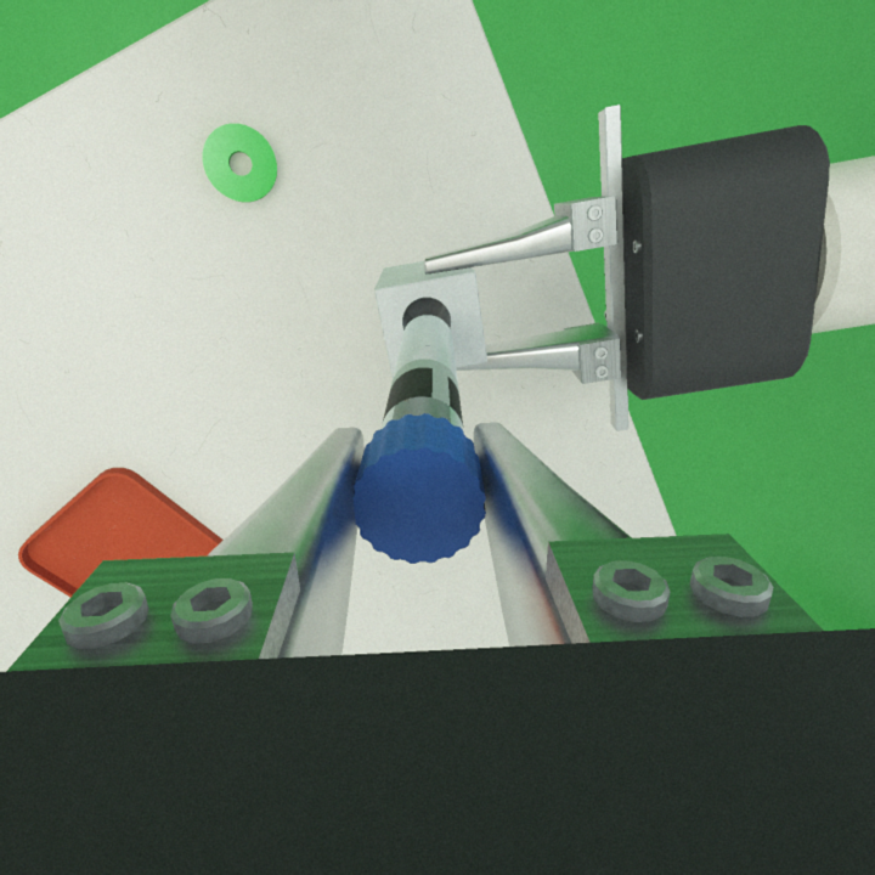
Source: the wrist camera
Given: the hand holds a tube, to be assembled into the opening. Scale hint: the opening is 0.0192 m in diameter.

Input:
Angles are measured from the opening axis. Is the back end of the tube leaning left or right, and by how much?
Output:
Left, 2°
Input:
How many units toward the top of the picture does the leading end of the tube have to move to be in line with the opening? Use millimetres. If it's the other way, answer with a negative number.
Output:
+2.7
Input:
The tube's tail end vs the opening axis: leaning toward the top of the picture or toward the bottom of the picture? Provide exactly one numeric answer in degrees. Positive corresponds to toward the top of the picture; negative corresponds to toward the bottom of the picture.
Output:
-1
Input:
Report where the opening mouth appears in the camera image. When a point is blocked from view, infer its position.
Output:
(426,322)
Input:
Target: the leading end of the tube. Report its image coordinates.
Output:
(427,339)
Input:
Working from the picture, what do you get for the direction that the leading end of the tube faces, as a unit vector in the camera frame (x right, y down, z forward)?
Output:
[0.00, -0.41, 0.91]
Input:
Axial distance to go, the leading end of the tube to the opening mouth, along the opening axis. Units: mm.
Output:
Hard to tell when looking along the axis: probably 0 to 22 mm. A look from the side would help.
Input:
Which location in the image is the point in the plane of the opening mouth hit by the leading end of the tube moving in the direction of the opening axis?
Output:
(426,329)
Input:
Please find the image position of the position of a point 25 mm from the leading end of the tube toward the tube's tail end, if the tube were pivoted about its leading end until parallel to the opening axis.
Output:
(429,357)
